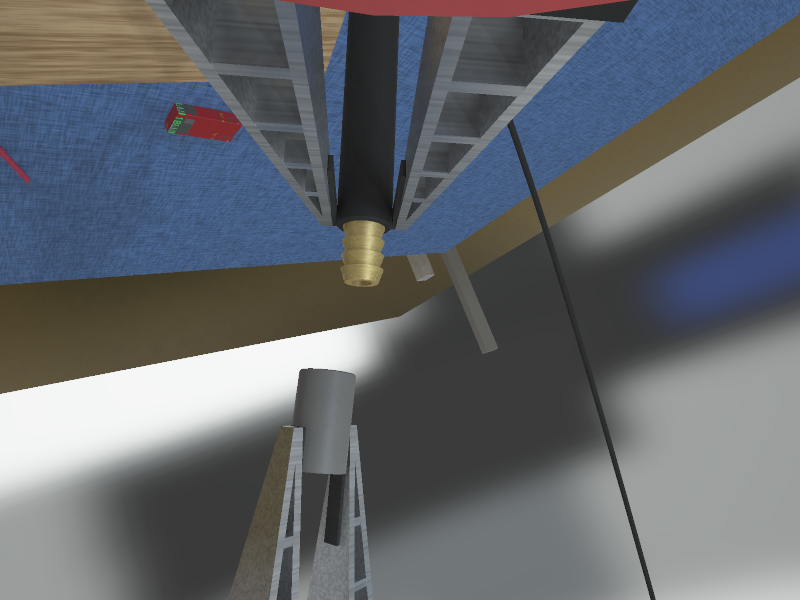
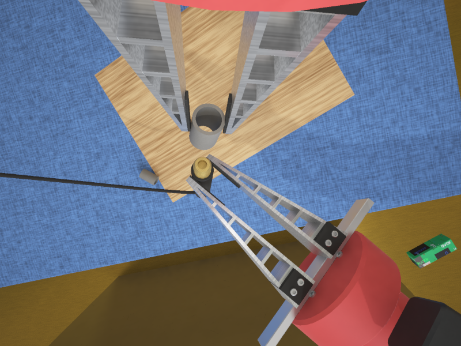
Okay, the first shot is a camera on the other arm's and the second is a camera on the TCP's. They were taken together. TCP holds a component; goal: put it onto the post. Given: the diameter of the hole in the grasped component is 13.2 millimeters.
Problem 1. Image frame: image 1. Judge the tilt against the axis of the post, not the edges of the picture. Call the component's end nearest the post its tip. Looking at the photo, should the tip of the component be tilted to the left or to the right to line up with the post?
To the left.

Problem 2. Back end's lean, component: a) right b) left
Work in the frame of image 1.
b

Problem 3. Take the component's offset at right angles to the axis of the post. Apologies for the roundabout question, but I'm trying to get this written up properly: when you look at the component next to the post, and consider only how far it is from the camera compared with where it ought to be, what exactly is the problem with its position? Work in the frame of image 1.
It's too far from the camera

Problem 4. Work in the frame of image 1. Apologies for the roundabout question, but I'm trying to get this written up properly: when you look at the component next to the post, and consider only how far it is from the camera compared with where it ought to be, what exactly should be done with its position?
Move it closer to the camera

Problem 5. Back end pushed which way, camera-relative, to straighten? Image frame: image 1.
Away from the camera.

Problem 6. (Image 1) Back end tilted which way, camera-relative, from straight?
Toward the camera.
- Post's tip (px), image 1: (361, 283)
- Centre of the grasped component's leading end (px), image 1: (328, 372)
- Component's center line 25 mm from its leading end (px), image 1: (317, 461)
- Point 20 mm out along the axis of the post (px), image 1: (358, 351)
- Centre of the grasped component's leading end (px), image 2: (203, 136)
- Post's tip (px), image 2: (202, 164)
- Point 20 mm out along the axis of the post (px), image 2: (202, 156)
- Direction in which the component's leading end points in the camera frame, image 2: [-0.18, 0.20, 0.96]
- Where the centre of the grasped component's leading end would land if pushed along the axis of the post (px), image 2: (203, 149)
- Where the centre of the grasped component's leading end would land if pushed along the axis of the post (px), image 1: (333, 286)

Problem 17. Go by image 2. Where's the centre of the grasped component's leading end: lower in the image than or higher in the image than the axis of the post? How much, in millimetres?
Higher, 10.8 mm

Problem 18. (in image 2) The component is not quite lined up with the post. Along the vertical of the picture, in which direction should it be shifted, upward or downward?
Downward
